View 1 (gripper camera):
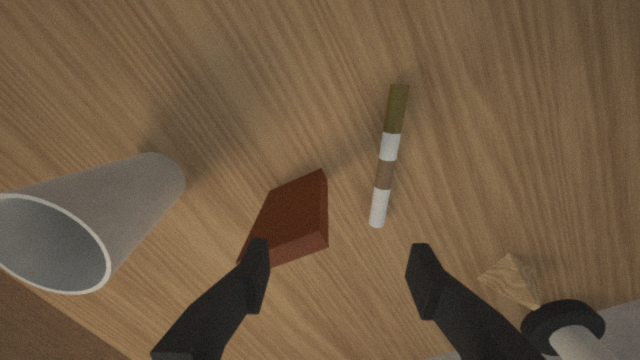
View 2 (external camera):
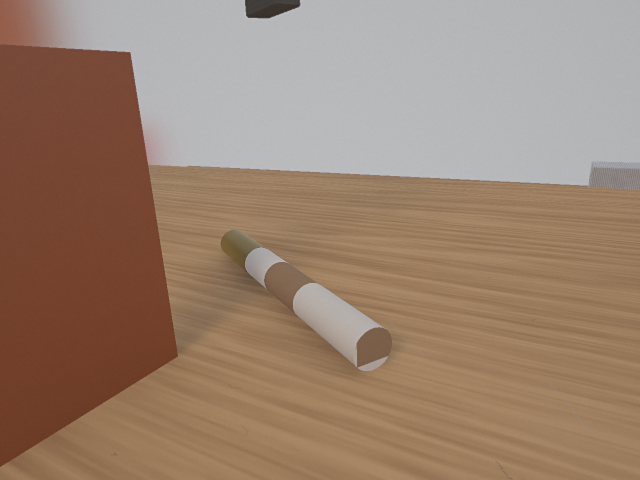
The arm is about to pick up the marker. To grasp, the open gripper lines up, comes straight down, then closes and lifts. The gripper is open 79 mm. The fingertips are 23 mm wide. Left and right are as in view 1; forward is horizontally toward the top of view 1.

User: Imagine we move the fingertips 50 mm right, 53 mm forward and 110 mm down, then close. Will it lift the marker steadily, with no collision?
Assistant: Yes

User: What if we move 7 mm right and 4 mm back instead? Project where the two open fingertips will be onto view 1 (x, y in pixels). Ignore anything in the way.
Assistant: [282, 261] and [419, 265]

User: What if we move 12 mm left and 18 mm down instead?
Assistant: [257, 236] and [380, 240]

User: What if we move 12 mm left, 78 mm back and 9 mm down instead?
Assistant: [265, 328] and [371, 332]

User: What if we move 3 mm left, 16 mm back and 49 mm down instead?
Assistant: [280, 227] and [380, 230]

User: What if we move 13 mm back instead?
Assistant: [272, 273] and [404, 277]

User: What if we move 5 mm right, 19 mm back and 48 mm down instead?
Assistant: [291, 232] and [391, 235]

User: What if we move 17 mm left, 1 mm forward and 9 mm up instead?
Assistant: [234, 265] and [381, 270]

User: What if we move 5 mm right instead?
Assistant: [278, 256] and [417, 260]
